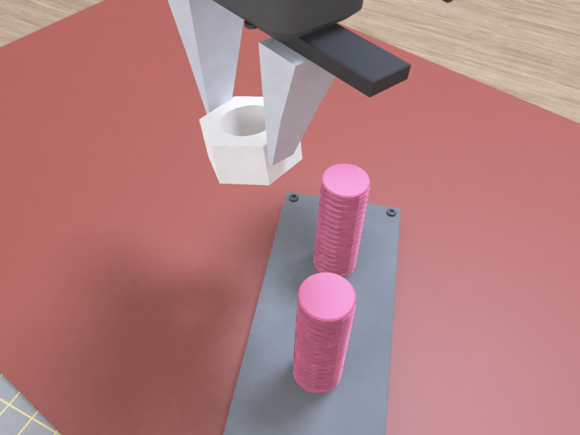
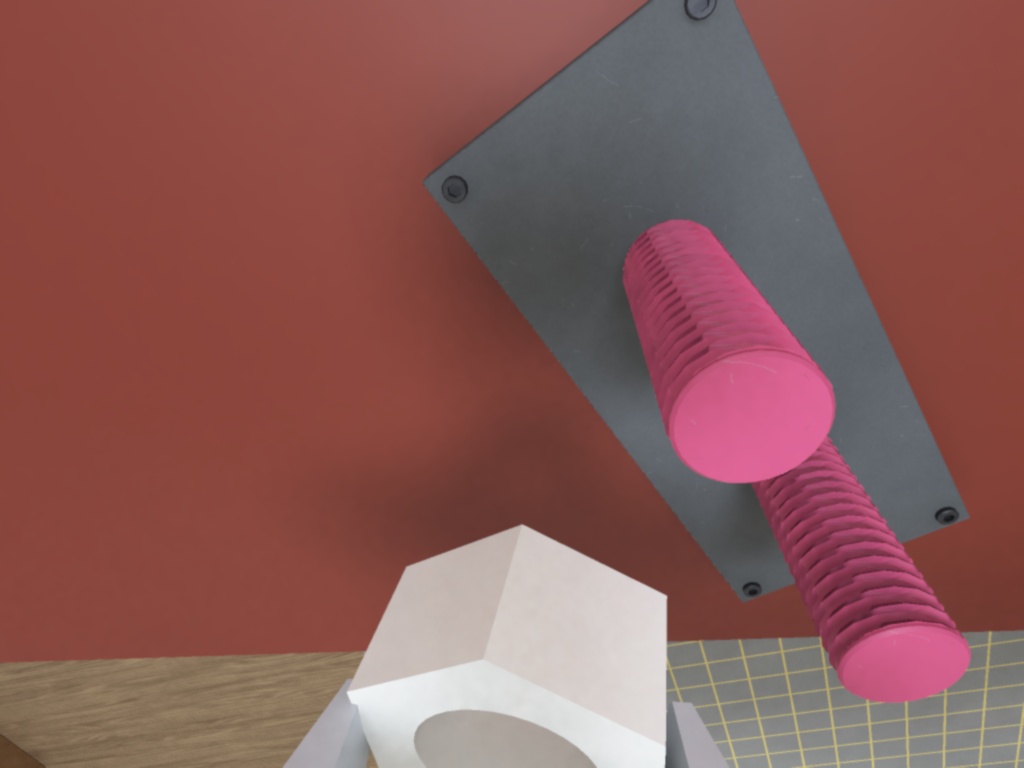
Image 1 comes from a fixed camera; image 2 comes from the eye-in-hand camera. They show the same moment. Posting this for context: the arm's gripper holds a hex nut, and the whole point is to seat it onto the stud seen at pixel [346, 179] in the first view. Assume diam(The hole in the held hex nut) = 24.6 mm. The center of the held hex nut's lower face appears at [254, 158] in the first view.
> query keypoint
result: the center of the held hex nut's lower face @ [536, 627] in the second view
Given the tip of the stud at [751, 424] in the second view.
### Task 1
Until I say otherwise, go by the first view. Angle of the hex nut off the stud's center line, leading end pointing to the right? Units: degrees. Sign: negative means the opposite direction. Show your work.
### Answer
Leading end at [254, 158]
20 mm back along its center line: [247, 120]
If it were straight, that would be at [253, 123]
The difference has a component of 6.3 px to the left
At about 2.32 px/mm, that's 6.3 / 2.32 = 2.7 mm
Its back end leans asin(2.7 / 20) = 8° that way, so its leading end points to the right
So: +8
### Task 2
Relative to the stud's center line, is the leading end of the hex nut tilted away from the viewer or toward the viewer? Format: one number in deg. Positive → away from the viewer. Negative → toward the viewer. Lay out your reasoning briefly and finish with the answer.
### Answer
Leading end at [254, 158]
20 mm back along its center line: [247, 120]
If it were straight, that would be at [253, 123]
The difference has a component of 2.9 px away from the viewer
At about 1.48 px/mm, that's 2.9 / 1.48 = 2.0 mm
Its back end leans asin(2.0 / 20) = 6° that way, so its leading end points toward the viewer
So: -6
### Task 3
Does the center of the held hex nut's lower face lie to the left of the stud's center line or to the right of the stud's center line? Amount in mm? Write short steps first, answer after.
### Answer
Leading end at [254, 158], stud at [346, 179]
Gap along the axis ≈ 12.3 mm
Pushed straight on, it lands at [255, 177]
Its miss has a component of 90.9 px to the left
Scale that way ≈ 2.11 px/mm
Offset = 90.9 / 2.11 = 43.1 mm
So: Left, 43.1 mm
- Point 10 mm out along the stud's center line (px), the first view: [348, 163]
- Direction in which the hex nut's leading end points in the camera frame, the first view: [0.10, 0.74, 0.67]
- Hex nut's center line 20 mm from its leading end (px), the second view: [506, 763]
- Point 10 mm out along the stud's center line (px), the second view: [774, 468]
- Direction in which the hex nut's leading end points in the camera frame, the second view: [0.22, -0.52, 0.82]
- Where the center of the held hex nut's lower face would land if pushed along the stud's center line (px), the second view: [537, 566]
